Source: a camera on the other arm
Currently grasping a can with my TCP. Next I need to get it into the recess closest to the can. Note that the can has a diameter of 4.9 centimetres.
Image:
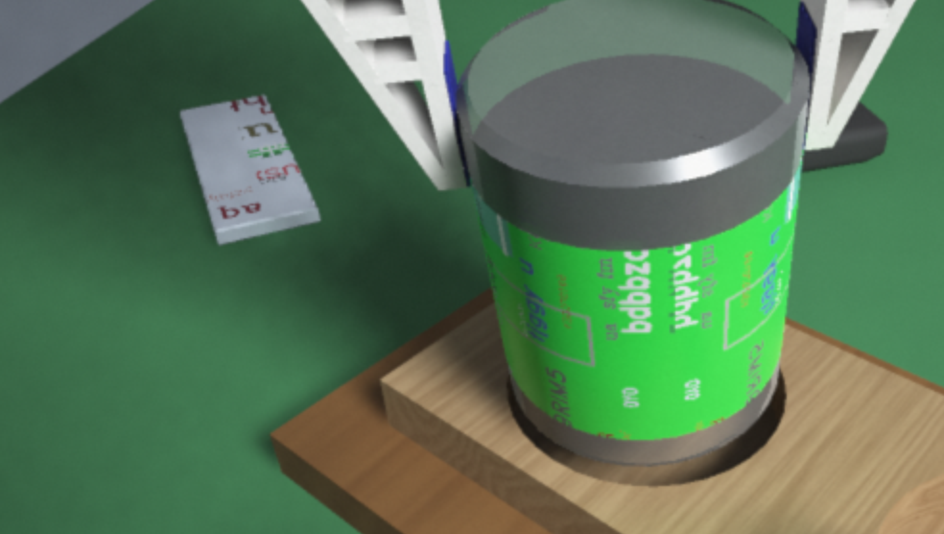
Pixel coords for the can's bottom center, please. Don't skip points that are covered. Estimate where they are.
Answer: x=643, y=364
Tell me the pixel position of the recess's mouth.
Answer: x=645, y=381
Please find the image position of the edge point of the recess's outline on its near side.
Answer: x=641, y=486
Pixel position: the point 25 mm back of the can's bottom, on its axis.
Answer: x=638, y=263
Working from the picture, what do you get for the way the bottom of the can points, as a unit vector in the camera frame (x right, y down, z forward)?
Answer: [0.07, 0.68, 0.72]
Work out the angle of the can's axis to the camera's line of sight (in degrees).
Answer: 42
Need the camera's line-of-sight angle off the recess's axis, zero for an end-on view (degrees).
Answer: 48
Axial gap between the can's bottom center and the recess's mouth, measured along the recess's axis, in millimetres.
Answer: 4 mm
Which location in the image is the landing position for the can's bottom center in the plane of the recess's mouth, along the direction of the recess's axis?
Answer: x=642, y=381
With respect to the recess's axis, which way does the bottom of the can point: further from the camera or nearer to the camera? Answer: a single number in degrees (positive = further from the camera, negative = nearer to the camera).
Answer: 7
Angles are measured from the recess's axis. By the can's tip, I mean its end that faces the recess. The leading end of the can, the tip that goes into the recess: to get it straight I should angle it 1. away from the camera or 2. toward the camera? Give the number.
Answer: 2
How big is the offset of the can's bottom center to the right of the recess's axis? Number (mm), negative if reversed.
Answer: -1
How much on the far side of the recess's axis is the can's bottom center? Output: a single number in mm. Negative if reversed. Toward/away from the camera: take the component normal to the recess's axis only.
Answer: 0
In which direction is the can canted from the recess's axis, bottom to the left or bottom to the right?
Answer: Right
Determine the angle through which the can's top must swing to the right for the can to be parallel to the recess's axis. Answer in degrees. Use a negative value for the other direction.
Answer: 3
